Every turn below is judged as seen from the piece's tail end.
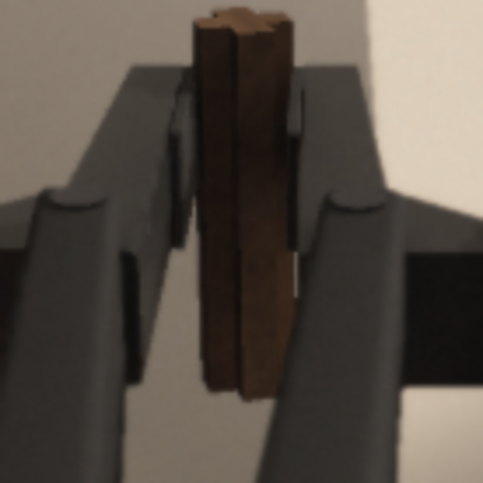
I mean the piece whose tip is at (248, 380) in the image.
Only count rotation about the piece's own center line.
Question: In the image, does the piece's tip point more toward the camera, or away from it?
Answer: away

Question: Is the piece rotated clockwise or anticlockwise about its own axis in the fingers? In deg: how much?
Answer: anticlockwise, 18.6°

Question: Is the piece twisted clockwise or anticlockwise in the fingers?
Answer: anticlockwise
